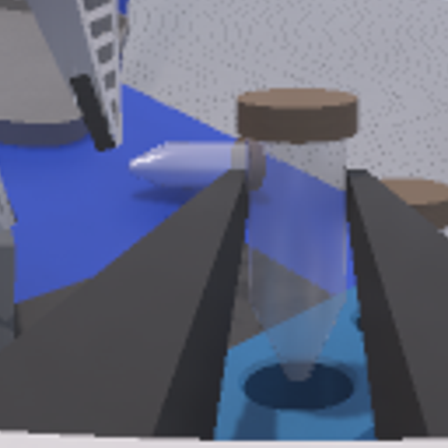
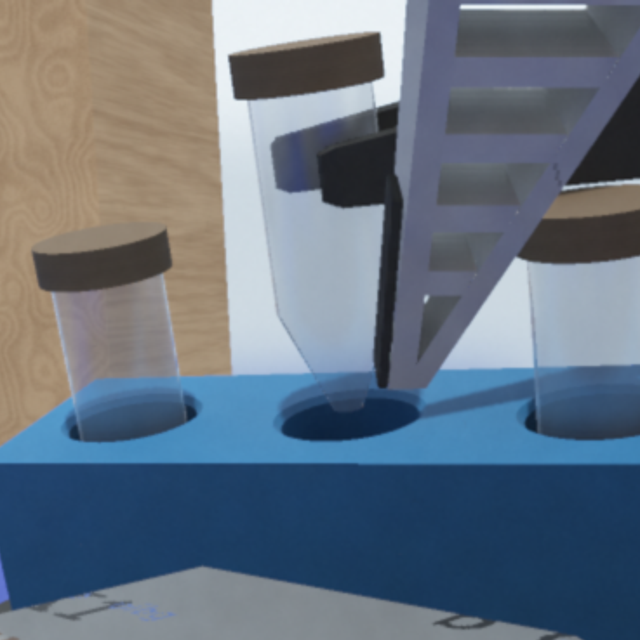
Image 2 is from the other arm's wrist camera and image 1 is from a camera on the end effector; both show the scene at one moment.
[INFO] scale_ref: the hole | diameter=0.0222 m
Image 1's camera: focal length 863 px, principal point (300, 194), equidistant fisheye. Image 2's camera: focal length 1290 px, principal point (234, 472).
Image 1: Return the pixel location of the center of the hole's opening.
(298, 381)
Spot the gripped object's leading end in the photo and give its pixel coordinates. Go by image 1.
(297, 375)
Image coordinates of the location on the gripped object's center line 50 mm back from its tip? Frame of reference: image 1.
(297, 126)
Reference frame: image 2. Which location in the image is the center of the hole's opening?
(349, 413)
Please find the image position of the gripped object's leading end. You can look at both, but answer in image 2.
(348, 407)
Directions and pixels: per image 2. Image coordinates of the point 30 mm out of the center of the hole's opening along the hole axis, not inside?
(327, 226)
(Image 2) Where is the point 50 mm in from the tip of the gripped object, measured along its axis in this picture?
(308, 82)
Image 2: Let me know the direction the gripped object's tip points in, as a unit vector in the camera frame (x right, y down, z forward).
[0.15, 0.93, 0.35]
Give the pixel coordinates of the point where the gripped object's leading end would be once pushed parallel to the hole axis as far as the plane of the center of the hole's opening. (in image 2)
(349, 414)
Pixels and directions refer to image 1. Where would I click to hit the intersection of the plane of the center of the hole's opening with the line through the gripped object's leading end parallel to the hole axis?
(297, 380)
